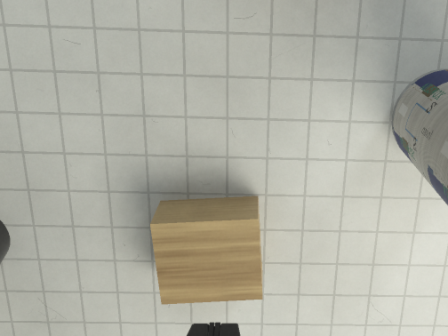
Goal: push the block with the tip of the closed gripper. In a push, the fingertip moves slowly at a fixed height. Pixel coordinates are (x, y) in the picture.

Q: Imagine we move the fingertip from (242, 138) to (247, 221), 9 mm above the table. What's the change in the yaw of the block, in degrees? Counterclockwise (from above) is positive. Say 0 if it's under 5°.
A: -19
